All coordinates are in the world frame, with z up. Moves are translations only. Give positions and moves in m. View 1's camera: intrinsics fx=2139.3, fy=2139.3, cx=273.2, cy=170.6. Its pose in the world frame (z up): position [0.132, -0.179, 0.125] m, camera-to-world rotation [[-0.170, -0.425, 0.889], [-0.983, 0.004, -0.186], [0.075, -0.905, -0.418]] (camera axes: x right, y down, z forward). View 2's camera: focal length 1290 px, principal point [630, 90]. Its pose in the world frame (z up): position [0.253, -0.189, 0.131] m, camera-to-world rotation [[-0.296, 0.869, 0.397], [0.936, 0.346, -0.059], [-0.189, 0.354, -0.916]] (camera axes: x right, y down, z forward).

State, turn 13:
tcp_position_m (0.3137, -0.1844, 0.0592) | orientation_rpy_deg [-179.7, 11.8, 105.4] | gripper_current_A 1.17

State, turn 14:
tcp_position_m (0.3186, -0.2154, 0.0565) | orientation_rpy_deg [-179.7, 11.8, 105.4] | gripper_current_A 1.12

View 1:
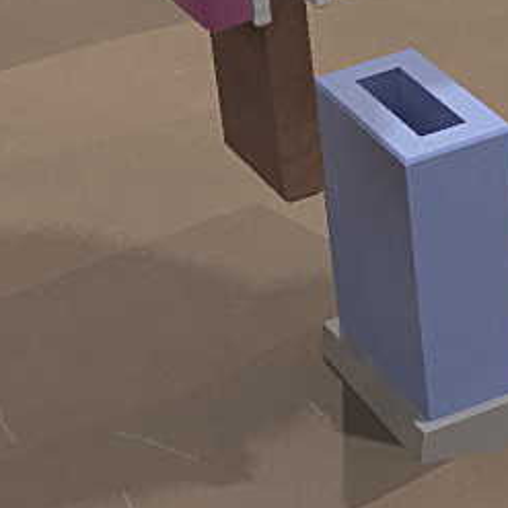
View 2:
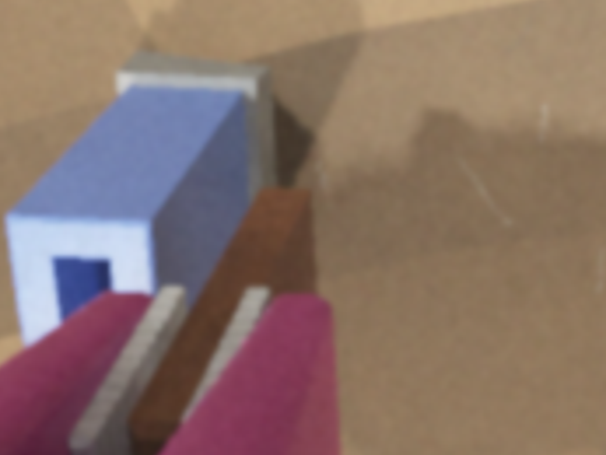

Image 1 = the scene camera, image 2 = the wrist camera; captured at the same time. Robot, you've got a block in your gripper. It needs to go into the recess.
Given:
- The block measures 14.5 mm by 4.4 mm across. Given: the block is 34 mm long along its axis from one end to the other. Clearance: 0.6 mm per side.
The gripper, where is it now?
(0.3186, -0.2154, 0.0565)

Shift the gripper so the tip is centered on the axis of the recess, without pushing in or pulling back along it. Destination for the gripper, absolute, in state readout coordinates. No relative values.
(0.3334, -0.2319, 0.0606)
